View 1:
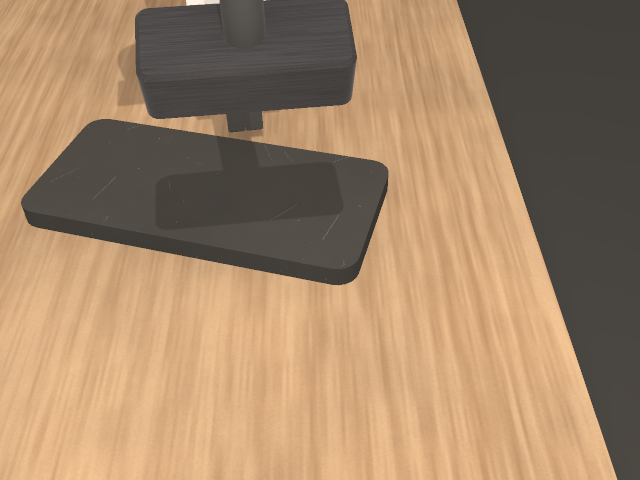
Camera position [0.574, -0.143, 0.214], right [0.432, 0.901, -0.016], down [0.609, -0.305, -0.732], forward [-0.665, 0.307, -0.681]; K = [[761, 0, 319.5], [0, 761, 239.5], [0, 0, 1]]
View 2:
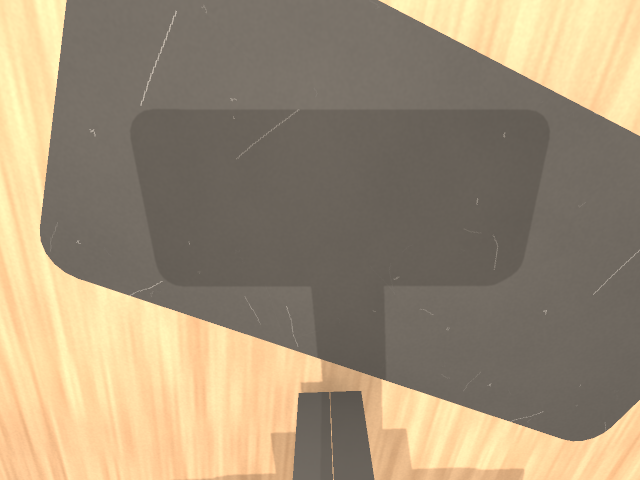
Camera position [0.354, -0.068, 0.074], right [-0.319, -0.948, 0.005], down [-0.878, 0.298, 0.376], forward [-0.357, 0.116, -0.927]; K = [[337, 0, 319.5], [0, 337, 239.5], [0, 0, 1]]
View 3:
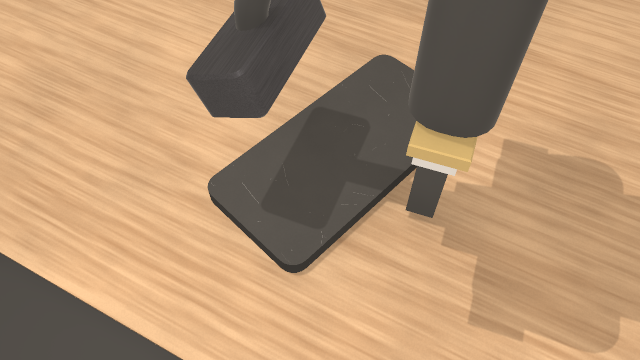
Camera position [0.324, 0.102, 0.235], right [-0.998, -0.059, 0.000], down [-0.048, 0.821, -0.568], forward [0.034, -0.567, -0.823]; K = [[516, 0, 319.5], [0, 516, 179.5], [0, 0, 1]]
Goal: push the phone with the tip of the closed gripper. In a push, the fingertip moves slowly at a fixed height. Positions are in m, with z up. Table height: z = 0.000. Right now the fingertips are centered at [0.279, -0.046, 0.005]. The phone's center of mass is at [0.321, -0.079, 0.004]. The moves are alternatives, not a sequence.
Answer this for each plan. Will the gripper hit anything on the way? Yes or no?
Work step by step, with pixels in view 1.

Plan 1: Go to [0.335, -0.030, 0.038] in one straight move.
Path of the gripper's tip: [244, 124] to [322, 115]
Height above the table: 0.005 m to 0.038 m
Nothing is in the way.
Answer: No

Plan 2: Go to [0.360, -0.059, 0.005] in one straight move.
Path of the gripper's tip: [244, 124] to [286, 232]
Height above the table: 0.005 m to 0.005 m
After 0.010 m, a finger hits the phone at [233, 143].
Answer: Yes
